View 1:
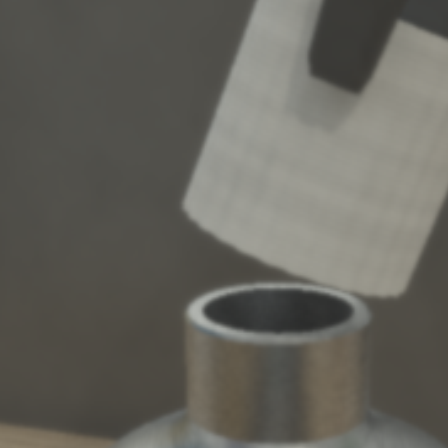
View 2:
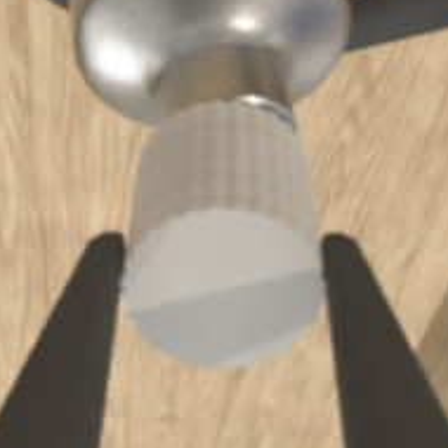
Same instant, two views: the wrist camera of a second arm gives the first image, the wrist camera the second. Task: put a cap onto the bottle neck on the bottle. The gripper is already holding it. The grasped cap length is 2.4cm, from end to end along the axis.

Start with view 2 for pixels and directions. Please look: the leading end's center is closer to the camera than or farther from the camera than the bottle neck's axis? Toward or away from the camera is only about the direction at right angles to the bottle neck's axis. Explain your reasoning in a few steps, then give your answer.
View 2: leading end at (223, 175), bottle neck at (233, 143)
View 1: leading end at (294, 245), bottle neck at (278, 309)
Let g be the gap along the axis, d the offset away from view 2's camera, and s the offset to the right in view 2
s ≈ -2.1 mm
In view 2 it looks 4.2 mm out along the axis: 0.79 g + 0.61 d + 0.01 s = 4.2
In view 1 it looks 1.7 mm across the axis (right is positive): -0.98 d - 0.2 s = 1.7
Solving: g = 6.4 mm, d = -1.3 mm
Answer: closer

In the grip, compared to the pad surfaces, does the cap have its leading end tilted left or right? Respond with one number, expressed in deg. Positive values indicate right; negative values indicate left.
0

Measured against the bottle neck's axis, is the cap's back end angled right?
no

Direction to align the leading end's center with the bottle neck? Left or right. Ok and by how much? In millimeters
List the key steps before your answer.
Leading end at (223, 175), bottle neck at (233, 143)
Gap along the axis ≈ 6.3 mm
Pushed straight on, it lands at (217, 140)
Its miss has a component of 14.6 px left
Scale that way ≈ 6.99 px/mm
Offset = 14.6 / 6.99 = 2.1 mm
Answer: 2.1 mm right

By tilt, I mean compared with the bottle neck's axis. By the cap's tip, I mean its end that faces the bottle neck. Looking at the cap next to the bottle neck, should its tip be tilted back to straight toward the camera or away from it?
Its tip should be tilted back toward the camera.

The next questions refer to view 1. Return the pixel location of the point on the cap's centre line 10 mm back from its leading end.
(330, 154)

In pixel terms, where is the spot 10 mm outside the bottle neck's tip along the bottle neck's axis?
(278, 214)

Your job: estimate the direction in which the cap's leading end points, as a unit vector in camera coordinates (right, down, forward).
[-0.36, 0.89, 0.27]

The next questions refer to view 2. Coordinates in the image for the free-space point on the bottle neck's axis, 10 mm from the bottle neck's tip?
(243, 200)

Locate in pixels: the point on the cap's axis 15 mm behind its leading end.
(223, 242)

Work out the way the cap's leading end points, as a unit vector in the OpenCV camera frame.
[-0.01, -0.42, 0.91]

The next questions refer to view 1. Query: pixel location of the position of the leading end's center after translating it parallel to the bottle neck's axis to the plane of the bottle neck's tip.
(294, 304)
